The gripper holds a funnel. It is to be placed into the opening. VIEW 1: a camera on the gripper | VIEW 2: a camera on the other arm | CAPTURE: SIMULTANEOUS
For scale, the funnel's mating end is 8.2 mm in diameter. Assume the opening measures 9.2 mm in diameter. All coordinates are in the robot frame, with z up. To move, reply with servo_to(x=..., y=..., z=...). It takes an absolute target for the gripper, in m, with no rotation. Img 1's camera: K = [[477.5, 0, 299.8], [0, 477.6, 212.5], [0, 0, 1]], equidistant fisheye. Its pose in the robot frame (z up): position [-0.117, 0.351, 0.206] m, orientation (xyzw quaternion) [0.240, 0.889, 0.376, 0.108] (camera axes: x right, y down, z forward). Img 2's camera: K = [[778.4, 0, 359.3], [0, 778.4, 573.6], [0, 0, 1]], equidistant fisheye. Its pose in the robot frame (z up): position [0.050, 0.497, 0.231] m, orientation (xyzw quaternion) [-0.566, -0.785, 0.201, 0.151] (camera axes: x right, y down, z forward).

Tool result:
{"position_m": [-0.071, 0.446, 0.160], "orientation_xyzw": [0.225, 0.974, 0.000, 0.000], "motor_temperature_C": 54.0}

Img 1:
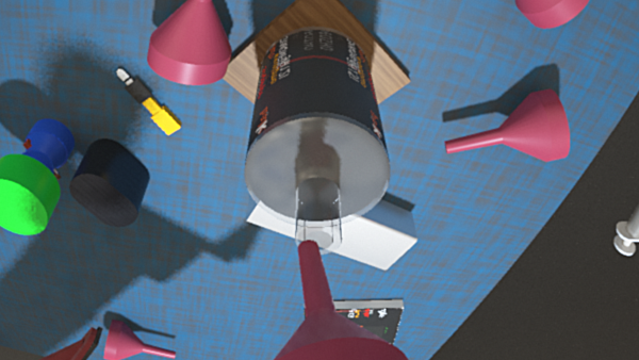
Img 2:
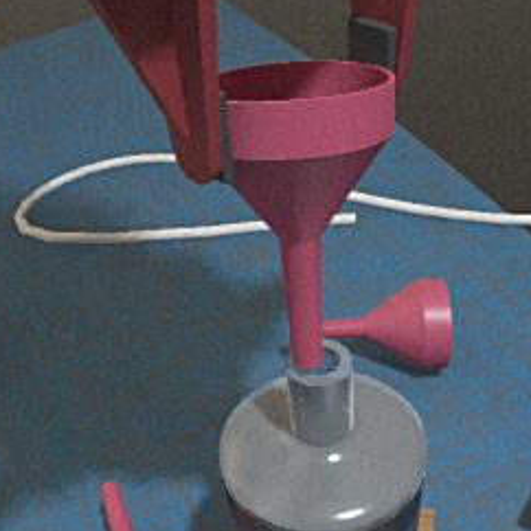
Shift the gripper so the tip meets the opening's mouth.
servo_to(x=-0.074, y=0.447, z=0.157)
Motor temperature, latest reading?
54.0 C
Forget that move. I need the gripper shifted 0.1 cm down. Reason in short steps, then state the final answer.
Now at [-0.071, 0.446, 0.160]
Move by [0.000, 0.000, -0.001]
x: -0.071 + 0.000 = -0.071
y: 0.446 + 0.000 = 0.446
z: 0.160 - 0.001 = 0.159
=> servo_to(x=-0.071, y=0.446, z=0.159)
